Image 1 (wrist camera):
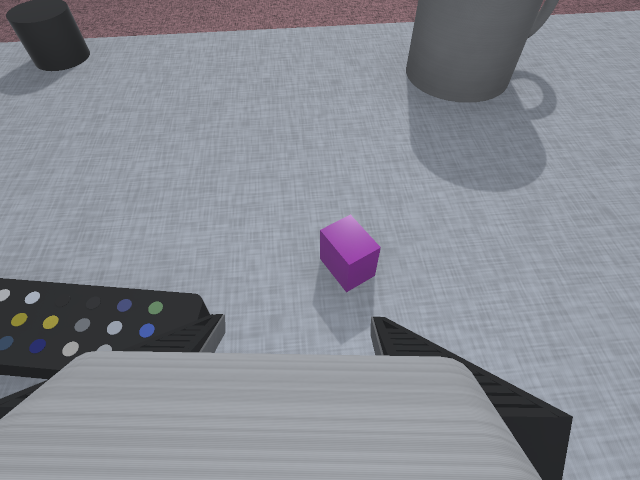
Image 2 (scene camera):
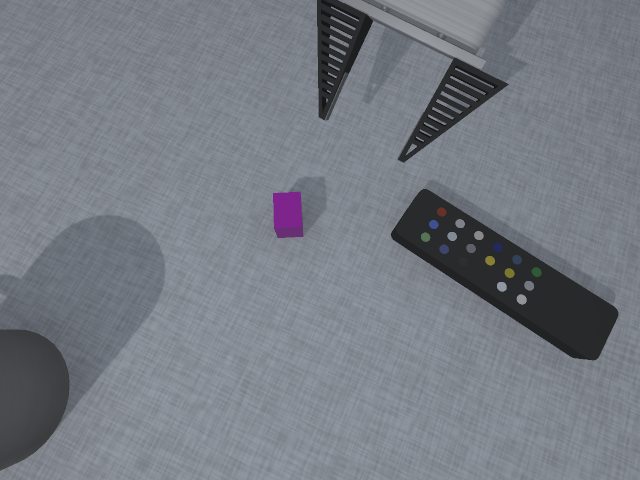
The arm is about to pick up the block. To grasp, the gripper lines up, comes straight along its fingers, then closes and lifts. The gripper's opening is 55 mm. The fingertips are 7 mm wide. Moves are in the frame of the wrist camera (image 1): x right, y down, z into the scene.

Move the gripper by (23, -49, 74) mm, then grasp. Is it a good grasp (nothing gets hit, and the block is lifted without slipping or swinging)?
No
